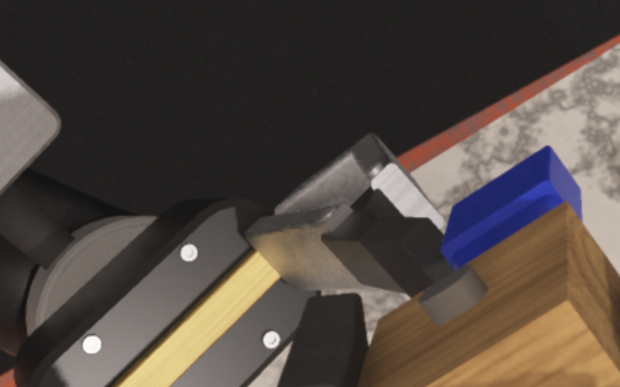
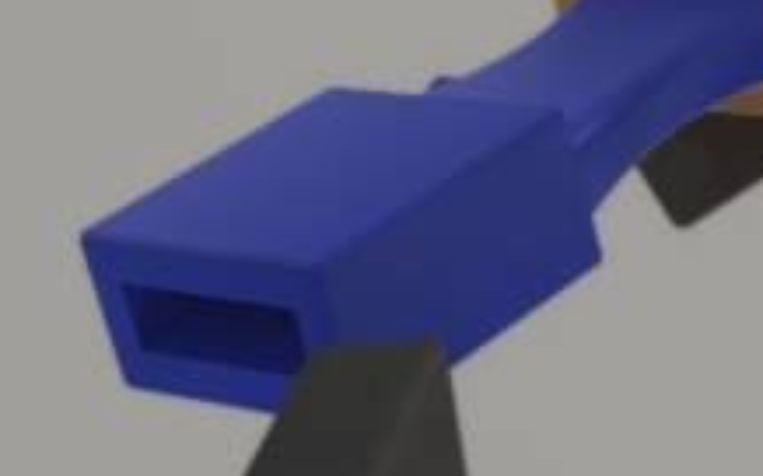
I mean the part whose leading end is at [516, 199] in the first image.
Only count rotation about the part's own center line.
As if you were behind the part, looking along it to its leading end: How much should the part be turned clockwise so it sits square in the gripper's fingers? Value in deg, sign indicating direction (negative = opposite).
29
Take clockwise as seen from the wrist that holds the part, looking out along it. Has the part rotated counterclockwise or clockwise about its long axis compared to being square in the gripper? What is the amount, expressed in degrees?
Counterclockwise, 29°
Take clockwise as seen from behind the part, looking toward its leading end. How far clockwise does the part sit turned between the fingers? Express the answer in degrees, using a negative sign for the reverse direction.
-29
